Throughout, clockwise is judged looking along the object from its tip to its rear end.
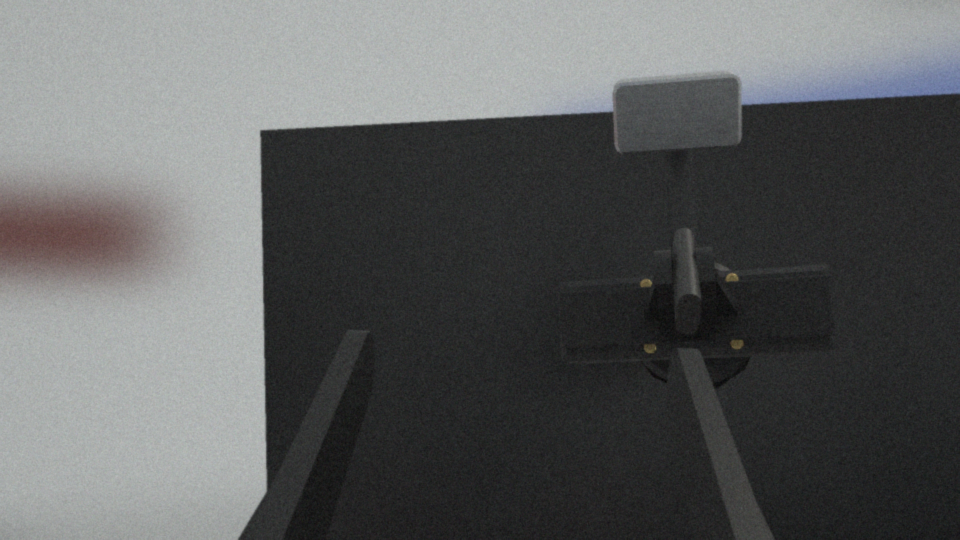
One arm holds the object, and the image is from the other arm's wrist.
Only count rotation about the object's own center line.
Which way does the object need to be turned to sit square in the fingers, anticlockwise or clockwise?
anticlockwise
